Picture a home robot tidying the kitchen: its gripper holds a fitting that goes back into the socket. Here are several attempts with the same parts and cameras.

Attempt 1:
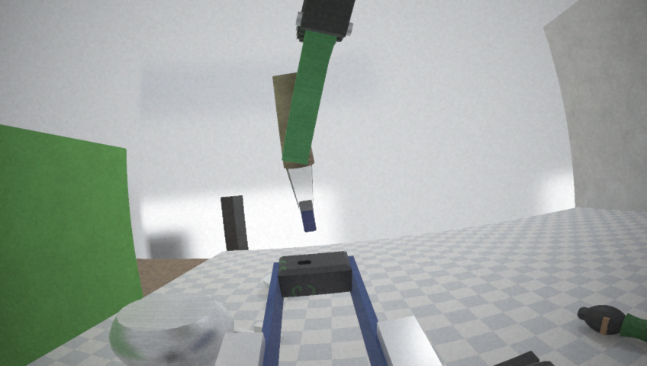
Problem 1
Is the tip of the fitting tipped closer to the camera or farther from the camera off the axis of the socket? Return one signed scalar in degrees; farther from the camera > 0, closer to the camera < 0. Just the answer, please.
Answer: 4

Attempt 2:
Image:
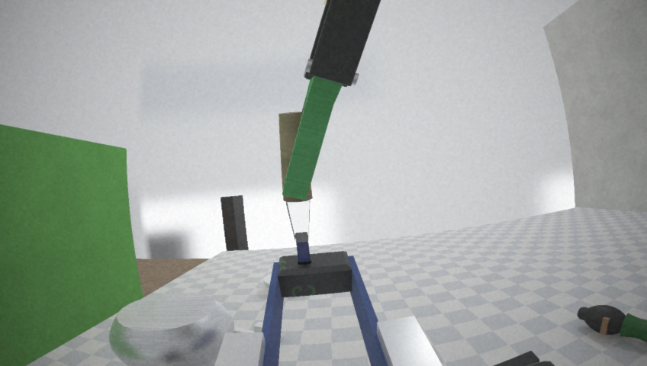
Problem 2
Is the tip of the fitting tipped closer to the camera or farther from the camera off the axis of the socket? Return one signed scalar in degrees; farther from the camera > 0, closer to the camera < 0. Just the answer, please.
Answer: 0
